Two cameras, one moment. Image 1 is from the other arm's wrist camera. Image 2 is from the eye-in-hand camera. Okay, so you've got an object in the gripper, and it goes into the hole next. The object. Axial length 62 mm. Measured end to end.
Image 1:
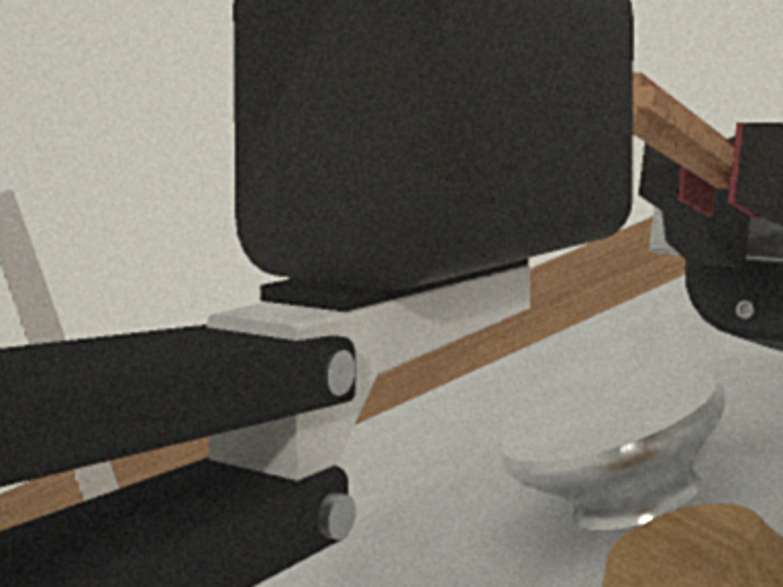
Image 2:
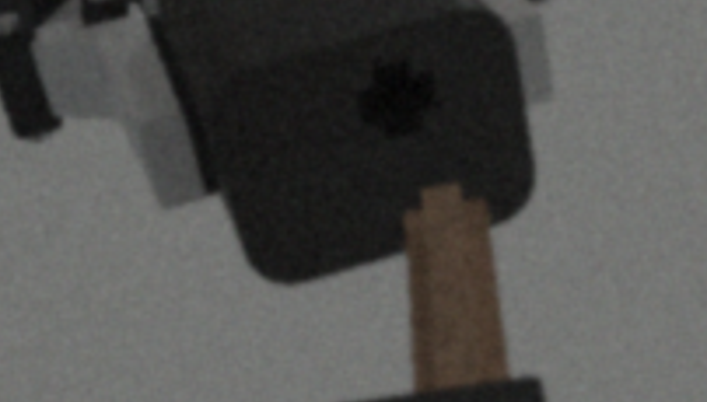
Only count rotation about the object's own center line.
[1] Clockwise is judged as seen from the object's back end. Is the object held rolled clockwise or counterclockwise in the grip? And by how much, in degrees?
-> 0°
